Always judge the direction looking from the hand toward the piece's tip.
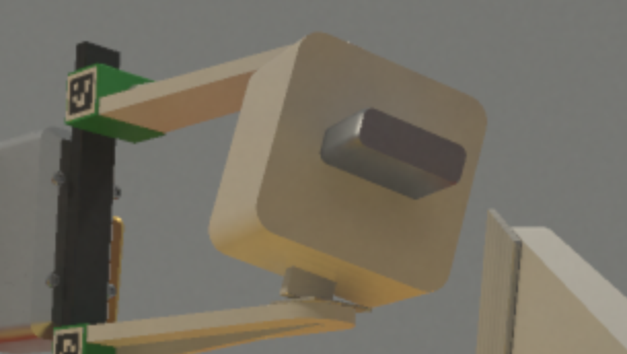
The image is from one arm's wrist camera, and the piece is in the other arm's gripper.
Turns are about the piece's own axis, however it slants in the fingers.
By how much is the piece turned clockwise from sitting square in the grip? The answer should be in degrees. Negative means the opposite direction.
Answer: -13
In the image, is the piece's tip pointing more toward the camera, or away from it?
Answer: toward
